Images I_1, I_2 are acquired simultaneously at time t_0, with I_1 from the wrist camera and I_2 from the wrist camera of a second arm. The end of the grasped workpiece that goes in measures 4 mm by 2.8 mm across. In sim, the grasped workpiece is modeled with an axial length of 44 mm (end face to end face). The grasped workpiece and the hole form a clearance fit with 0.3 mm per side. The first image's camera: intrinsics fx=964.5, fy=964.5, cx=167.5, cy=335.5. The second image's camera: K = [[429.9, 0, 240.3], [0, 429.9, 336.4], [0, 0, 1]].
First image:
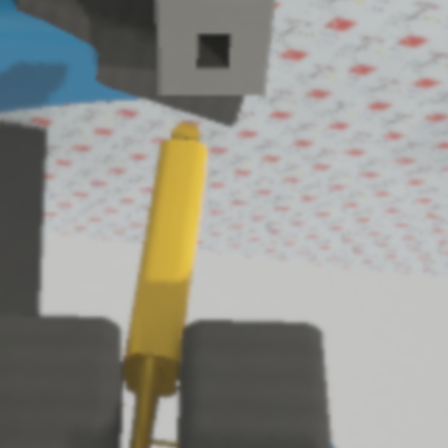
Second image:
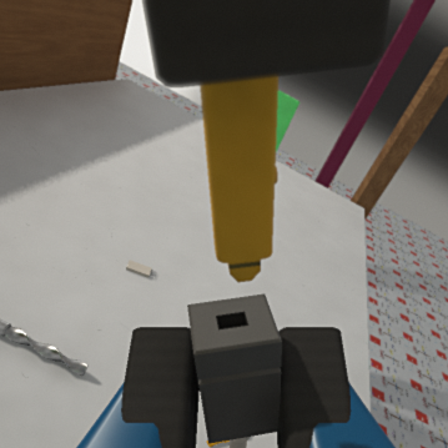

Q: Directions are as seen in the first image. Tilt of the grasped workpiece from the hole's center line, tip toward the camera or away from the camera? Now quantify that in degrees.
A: 0°
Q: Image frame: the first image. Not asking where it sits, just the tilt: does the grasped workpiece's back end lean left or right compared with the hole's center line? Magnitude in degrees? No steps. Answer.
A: 6° left
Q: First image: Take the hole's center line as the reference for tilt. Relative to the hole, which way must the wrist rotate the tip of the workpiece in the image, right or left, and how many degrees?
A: Left, 6 degrees
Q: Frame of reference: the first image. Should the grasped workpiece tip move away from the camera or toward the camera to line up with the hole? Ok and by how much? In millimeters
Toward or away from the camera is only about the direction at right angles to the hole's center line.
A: 1.7 mm toward
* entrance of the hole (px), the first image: (213, 51)
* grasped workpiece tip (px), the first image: (188, 129)
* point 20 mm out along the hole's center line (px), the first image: (214, 201)
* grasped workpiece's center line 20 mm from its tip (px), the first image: (163, 293)
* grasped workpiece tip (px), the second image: (244, 278)
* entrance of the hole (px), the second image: (231, 320)
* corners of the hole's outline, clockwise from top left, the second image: (215, 315), (244, 311), (248, 325), (218, 329)
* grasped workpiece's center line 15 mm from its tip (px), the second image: (241, 173)
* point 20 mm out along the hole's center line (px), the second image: (222, 195)
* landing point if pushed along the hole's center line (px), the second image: (246, 329)
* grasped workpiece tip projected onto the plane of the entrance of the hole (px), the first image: (188, 64)
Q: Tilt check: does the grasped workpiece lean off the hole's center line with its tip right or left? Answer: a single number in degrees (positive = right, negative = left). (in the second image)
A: -1
